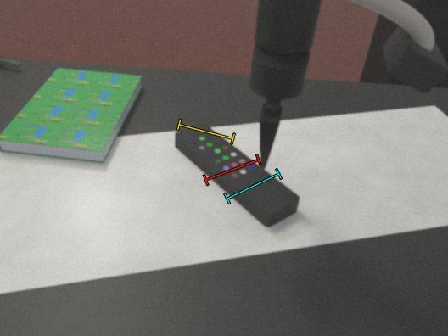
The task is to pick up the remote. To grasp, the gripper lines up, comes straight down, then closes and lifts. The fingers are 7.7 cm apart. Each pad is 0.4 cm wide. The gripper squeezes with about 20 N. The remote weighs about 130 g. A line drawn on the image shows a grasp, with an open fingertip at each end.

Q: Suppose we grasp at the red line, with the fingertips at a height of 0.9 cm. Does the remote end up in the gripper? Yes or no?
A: Yes
